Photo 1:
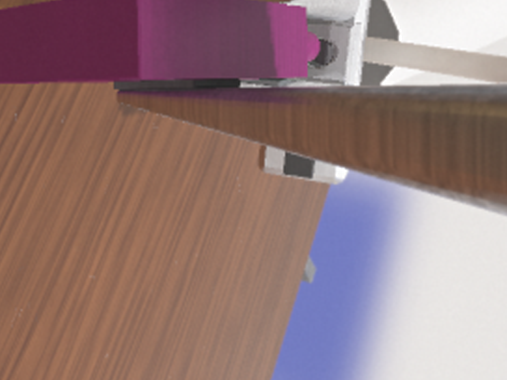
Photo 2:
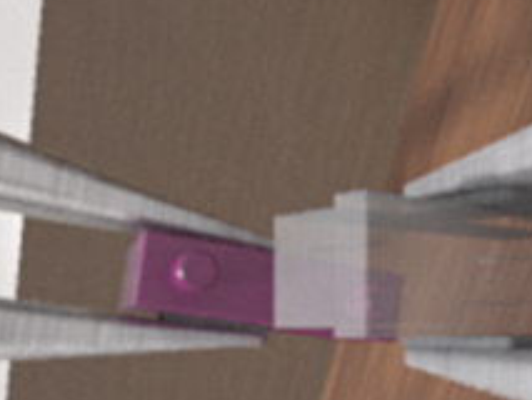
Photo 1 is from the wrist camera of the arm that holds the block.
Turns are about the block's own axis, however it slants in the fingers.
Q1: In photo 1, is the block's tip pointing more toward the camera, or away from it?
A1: Away
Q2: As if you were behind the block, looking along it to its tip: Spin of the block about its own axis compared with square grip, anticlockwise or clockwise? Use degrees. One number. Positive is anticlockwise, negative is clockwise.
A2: 0.0
